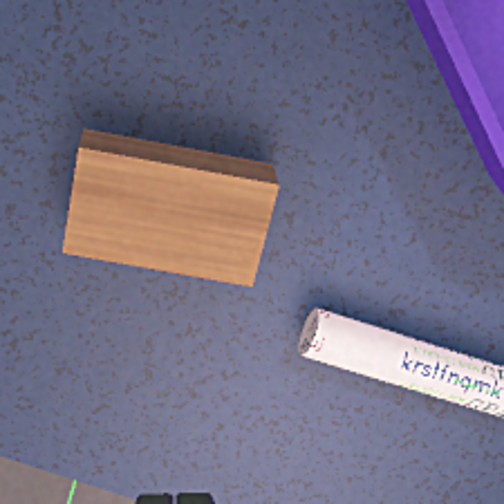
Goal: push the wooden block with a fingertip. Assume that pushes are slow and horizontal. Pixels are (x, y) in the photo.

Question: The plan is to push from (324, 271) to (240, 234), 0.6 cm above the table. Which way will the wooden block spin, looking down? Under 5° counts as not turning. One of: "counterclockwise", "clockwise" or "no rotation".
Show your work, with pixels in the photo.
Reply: In the photo, it goes mostly left.
The center of mass is at (168, 208). Projected to the push's height, it's at (168, 203).
The push's line passes through the center of mass.
Pushing left, through the center of mass, slides it with almost no turn.
Answer: no rotation
